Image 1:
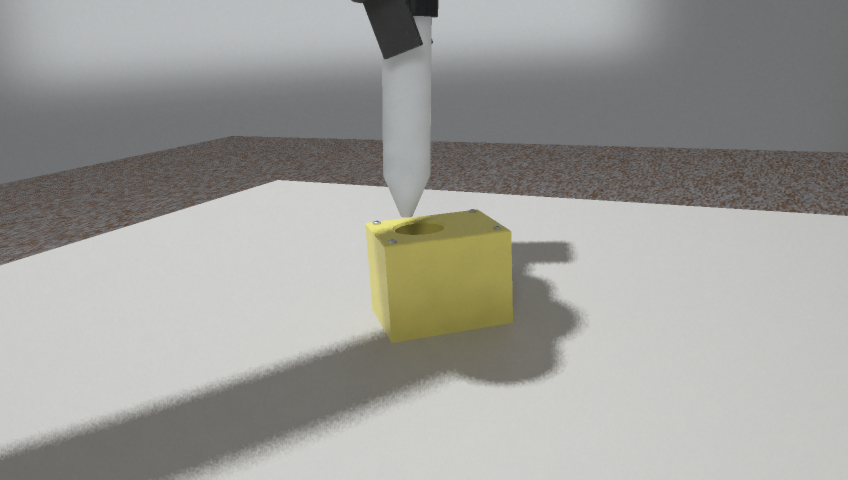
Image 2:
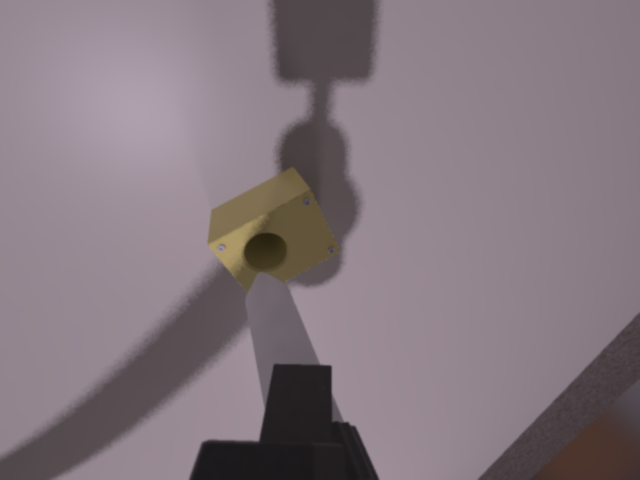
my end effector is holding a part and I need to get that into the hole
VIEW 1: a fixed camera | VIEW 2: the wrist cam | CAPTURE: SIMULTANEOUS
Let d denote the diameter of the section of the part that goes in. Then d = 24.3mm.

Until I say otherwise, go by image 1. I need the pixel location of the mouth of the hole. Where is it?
(419, 227)
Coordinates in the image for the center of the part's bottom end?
(406, 216)
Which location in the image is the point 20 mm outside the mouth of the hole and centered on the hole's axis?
(417, 191)
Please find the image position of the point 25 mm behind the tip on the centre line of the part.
(406, 168)
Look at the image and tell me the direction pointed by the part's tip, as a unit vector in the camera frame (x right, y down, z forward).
[-0.01, 0.96, 0.27]
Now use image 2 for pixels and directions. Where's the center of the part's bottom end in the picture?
(261, 276)
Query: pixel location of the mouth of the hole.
(266, 252)
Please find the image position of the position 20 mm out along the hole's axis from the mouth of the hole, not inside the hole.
(270, 271)
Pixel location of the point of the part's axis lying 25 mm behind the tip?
(269, 302)
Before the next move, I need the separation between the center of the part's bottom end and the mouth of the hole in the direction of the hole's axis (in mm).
9.0
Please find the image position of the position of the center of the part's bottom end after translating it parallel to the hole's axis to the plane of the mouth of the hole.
(260, 267)
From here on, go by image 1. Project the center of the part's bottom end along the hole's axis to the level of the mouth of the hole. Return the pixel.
(407, 232)
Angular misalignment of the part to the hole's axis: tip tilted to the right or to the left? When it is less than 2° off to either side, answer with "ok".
left
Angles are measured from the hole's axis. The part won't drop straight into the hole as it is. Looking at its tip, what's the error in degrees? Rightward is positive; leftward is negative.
-4°
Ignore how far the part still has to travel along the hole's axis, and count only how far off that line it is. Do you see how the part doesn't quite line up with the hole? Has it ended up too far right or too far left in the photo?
It's ended up too far left.
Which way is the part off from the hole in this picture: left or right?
left
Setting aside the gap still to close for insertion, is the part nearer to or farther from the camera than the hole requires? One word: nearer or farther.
nearer
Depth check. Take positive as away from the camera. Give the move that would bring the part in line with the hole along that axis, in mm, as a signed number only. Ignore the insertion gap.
+9.5
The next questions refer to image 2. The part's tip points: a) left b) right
a
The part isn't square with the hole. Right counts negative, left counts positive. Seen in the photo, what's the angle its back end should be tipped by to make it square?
3°
